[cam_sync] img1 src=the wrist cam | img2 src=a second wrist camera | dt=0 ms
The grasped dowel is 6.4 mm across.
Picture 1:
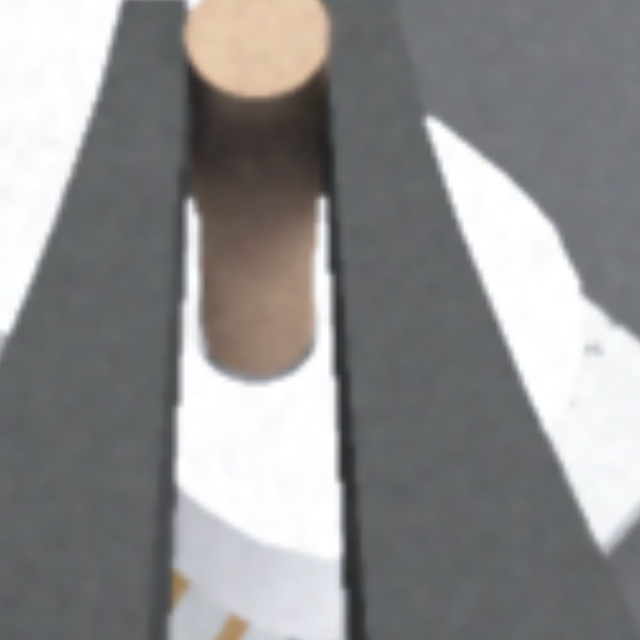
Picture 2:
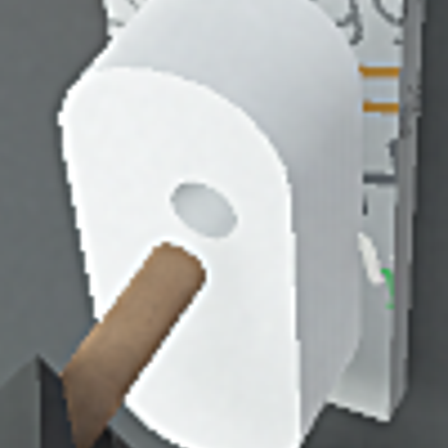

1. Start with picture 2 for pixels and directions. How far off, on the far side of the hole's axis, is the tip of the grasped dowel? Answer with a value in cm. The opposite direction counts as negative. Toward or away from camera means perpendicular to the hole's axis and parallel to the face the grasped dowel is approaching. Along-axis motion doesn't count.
-0.4
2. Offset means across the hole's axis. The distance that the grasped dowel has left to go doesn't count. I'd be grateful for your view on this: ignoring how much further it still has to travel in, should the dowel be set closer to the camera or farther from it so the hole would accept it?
farther
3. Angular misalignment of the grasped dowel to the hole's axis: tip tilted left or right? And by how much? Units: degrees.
0°
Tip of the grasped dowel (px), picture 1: [257, 320]
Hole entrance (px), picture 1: [256, 323]
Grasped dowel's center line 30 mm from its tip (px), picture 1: [257, 78]
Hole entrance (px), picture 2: [203, 210]
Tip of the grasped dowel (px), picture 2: [178, 266]
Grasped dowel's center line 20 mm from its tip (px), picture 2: [78, 406]
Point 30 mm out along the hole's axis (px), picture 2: [61, 407]
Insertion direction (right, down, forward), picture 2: [0.53, -0.70, 0.47]
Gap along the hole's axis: 1.1 cm
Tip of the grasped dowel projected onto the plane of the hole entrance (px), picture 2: [228, 197]
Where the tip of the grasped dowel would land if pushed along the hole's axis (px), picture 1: [257, 391]
